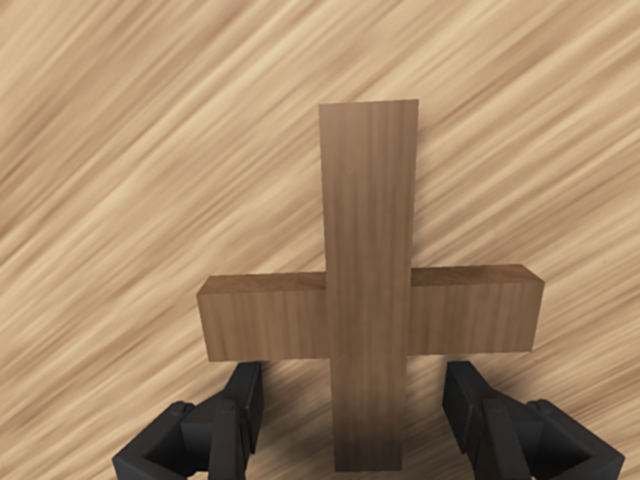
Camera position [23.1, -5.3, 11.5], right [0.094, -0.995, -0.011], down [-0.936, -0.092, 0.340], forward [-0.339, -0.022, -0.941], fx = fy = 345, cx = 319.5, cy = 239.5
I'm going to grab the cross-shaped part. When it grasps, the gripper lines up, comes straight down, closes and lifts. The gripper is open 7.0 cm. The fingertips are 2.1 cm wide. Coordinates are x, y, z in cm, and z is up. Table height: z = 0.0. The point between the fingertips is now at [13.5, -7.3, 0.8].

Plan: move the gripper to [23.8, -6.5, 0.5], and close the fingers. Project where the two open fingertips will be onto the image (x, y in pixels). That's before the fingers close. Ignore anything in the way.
[249, 97] and [489, 93]

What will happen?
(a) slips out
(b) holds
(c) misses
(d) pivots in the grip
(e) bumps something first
b
